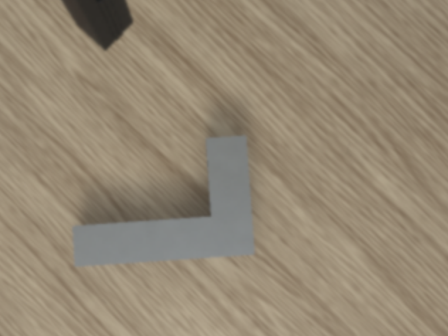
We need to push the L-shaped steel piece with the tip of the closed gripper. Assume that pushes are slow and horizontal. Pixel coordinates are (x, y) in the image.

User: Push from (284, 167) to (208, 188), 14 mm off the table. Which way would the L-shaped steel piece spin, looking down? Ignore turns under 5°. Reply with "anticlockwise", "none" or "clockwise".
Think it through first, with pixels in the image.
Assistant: In the image, it goes mostly left.
The center of mass is at (184, 220).
The push's line passes above the center of mass.
Pushing left, above the center of mass, turns it counterclockwise.
Answer: anticlockwise
